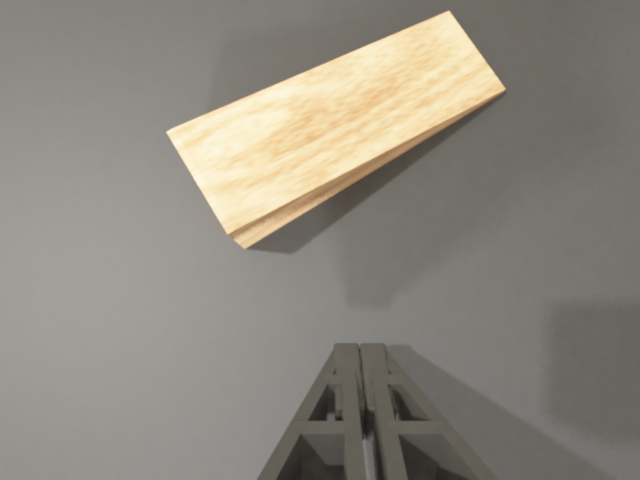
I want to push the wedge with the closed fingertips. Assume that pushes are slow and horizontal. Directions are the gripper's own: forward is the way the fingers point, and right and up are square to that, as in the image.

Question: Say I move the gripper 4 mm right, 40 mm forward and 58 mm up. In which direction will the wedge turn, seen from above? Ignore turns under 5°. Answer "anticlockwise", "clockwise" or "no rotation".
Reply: anticlockwise

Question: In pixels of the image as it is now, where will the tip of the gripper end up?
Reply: (370, 118)

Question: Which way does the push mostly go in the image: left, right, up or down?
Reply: up

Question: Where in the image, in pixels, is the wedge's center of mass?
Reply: (314, 138)

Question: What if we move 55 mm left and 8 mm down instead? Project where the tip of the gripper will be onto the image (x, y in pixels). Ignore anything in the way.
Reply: (165, 379)

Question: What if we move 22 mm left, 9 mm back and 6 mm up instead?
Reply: (278, 364)

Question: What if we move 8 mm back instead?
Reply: (360, 376)
